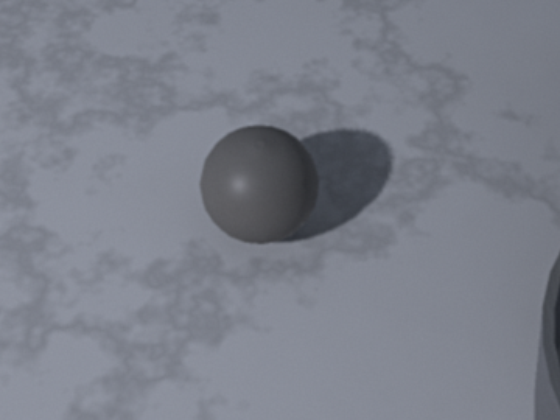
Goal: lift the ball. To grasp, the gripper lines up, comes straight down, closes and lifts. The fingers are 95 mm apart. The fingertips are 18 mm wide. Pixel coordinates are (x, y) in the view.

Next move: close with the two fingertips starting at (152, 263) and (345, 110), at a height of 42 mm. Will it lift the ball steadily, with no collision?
No
